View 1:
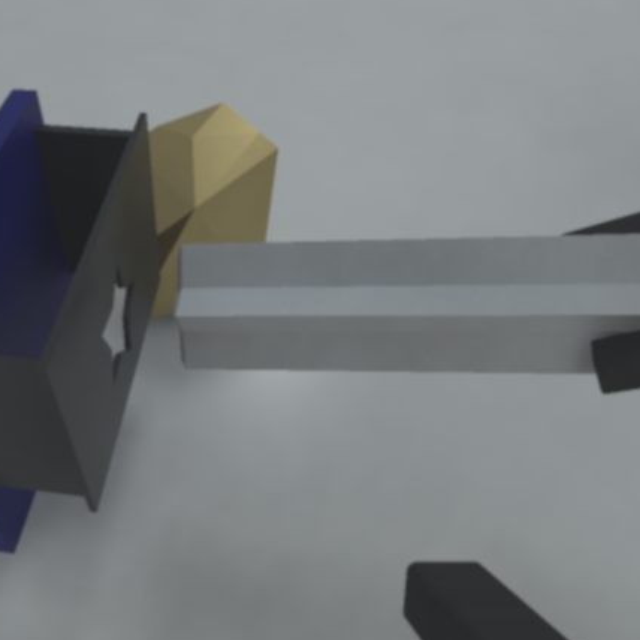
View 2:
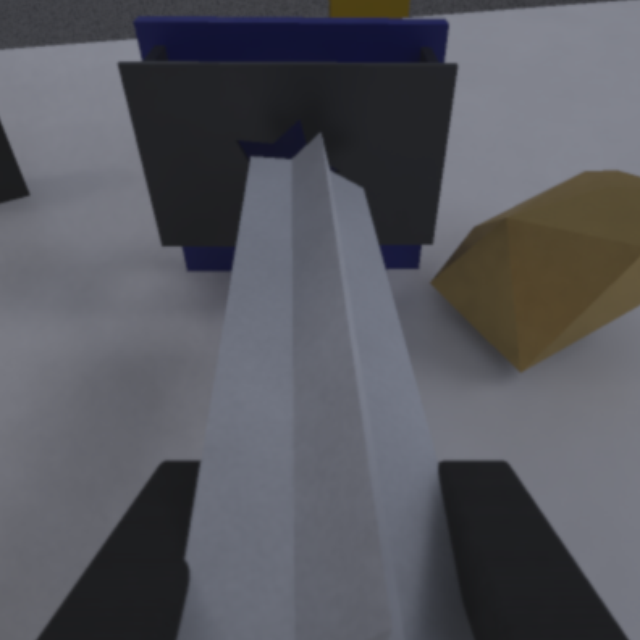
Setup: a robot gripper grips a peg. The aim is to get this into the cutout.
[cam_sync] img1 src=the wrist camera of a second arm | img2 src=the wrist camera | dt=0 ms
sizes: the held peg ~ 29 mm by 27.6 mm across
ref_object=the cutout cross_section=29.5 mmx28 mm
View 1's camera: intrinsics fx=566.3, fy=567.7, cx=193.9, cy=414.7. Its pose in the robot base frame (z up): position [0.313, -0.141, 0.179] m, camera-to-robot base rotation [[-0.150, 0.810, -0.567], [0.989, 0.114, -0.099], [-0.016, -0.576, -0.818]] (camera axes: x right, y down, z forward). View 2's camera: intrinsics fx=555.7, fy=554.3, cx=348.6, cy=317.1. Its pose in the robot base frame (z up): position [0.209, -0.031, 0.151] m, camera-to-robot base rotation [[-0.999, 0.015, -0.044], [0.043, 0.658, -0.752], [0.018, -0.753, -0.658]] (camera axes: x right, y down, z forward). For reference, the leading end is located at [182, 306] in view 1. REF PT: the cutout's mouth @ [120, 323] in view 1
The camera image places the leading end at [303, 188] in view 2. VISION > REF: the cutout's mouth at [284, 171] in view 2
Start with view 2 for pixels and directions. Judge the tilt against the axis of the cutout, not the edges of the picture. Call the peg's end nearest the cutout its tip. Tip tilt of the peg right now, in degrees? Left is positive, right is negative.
+1.8°
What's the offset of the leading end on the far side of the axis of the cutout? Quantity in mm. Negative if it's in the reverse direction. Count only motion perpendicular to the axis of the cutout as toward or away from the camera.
-3.1
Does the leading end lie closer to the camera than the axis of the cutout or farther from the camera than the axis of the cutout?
Closer
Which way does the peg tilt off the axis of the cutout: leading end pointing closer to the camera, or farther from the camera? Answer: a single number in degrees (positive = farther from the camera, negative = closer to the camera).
5.7
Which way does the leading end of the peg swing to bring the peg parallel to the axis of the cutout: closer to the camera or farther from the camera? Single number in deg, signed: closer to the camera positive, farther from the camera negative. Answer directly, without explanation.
5.7
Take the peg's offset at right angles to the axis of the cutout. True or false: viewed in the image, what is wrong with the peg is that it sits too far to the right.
True
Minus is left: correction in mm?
-5.2 mm
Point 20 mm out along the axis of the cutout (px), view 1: [202, 332]
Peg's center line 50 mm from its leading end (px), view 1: [397, 304]
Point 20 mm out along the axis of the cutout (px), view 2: [281, 208]
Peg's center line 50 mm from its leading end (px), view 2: [308, 295]
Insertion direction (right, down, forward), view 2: [-0.04, -0.66, 0.75]
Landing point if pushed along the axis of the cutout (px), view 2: [304, 163]
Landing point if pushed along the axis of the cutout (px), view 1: [124, 300]
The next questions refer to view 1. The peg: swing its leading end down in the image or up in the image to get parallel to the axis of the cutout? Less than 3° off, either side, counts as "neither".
Up
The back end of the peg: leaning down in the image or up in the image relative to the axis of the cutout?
Up
